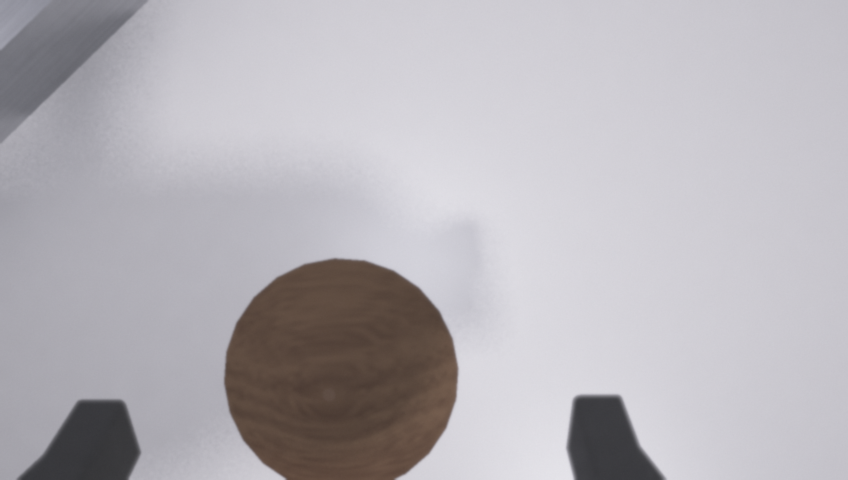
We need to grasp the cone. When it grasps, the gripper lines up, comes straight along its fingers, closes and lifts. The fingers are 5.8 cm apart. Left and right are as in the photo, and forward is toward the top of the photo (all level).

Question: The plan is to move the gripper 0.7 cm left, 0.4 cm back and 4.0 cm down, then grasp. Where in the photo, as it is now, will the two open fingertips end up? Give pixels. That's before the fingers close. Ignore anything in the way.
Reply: [190, 391] and [488, 388]

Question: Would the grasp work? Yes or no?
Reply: No

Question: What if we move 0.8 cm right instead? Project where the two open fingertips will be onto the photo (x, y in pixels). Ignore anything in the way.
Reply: [191, 426] and [625, 422]
